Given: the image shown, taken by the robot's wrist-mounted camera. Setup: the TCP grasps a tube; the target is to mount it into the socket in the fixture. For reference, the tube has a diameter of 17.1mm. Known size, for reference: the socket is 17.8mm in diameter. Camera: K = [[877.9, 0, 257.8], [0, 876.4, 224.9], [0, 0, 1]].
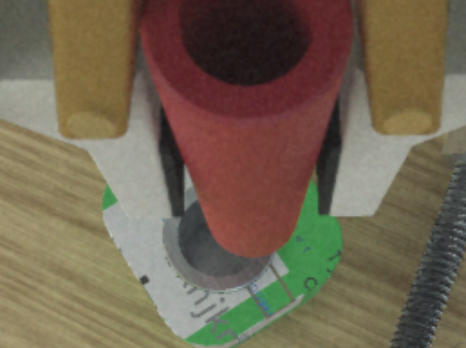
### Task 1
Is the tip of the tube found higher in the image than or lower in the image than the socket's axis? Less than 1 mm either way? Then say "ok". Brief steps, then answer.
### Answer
Tip at (252, 211), socket at (220, 234)
Gap along the axis ≈ 20.7 mm
Pushed straight in, it lands at (252, 231)
Its miss has a component of 2.8 px toward the top of the picture
Scale that way ≈ 4.71 px/mm
Offset = 2.8 / 4.71 = 0.6 mm
So: ok
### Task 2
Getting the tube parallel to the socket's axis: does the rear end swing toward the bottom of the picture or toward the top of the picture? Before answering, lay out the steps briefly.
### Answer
Tip at (252, 211)
50 mm back along its center line: (250, 150)
If it were straight, that would be at (251, 134)
The difference has a component of 15.6 px toward the bottom of the picture
At about 7.44 px/mm, that's 15.6 / 7.44 = 2.1 mm
Its rear end leans asin(2.1 / 50) = 2° that way, so its tip points toward the top of the picture
So: up
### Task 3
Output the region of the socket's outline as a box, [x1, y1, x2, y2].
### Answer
[177, 193, 262, 276]
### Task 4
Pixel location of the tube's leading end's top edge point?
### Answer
(252, 167)
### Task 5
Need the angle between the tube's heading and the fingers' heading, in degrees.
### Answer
15°
